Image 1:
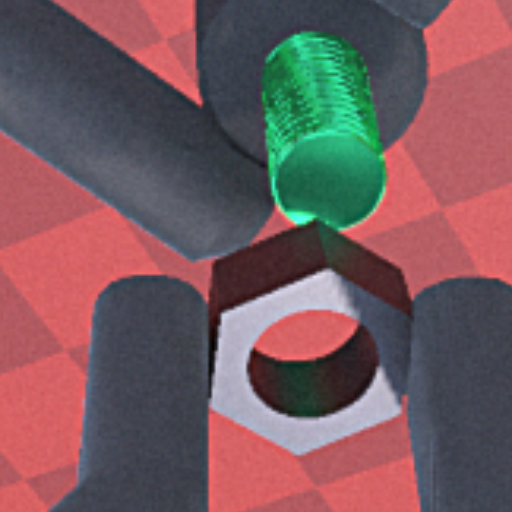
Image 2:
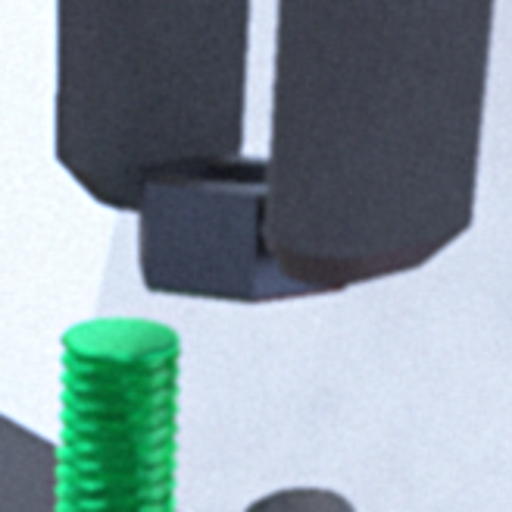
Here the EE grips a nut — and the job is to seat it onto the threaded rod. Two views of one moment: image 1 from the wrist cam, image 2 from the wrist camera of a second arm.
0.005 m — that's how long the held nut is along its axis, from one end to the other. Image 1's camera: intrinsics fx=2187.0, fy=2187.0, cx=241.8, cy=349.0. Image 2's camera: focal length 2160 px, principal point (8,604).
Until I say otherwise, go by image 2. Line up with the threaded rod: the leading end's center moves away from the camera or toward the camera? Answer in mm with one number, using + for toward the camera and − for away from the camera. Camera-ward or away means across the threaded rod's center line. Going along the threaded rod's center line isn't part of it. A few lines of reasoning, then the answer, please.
Image 2: leading end at (240,280), threaded rod at (120,334)
Image 1: leading end at (300,308), threaded rod at (329,183)
Let g be the gap along the axis, d the offset away from image 2's camera, and s the offset to the right in image 2
s ≈ 5.6 mm
In image 2 it looks 2.6 mm out along the axis: 0.95 g + 0.31 d - 0.01 s = 2.6
In image 1 it looks -2.4 mm across the axis (right is positive): 0.64 d - 0.76 s = -2.4
Solving: g = 1.8 mm, d = 2.9 mm
Final answer: +2.9
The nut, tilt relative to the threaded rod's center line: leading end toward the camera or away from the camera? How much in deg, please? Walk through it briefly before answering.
If it were straight, the nut would be seen about 73° from end-on
It's seen about 78° from end-on
Its back end leans 78 - 73 = 5° away from the camera, so its leading end points toward the camera
Final answer: toward, 5°
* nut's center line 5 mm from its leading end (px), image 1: (312,363)
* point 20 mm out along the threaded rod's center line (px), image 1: (362,401)
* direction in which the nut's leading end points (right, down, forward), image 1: [-0.10, -0.56, 0.82]
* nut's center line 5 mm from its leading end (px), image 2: (244,174)
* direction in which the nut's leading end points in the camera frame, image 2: [0.00, 0.94, 0.35]
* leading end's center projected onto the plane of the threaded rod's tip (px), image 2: (238,318)
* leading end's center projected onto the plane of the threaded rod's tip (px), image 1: (298,289)
